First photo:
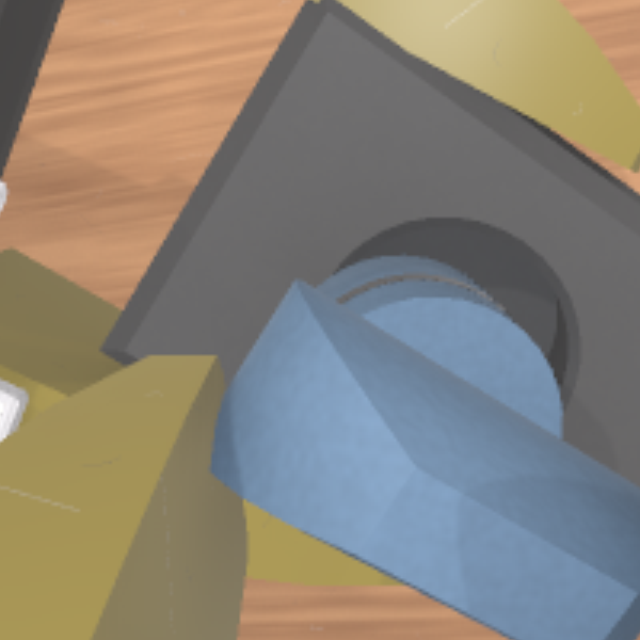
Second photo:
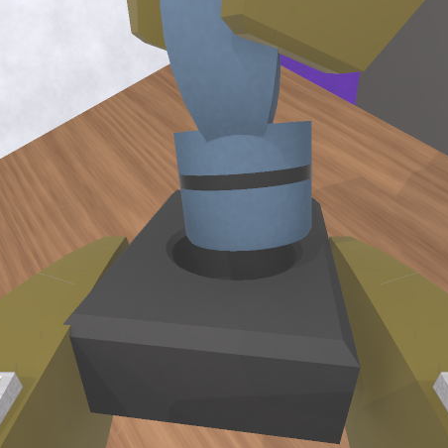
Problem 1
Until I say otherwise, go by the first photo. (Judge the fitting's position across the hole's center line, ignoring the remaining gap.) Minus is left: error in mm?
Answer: -4.0 mm
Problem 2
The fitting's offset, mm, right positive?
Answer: -4.0 mm
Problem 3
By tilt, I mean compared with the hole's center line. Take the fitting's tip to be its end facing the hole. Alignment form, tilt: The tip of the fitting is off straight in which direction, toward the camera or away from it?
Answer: The tip is off straight by 2° away from the camera.
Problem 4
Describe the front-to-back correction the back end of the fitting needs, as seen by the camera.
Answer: Leaning away from the camera
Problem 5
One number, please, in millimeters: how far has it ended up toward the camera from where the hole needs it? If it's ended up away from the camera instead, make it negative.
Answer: -0.7 mm
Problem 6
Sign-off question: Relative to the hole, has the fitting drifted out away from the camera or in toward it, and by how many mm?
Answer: Out away from the camera, 0.7 mm
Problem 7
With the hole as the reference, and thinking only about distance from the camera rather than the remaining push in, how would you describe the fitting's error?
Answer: Further from the camera than the target
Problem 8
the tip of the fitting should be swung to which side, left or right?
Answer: right
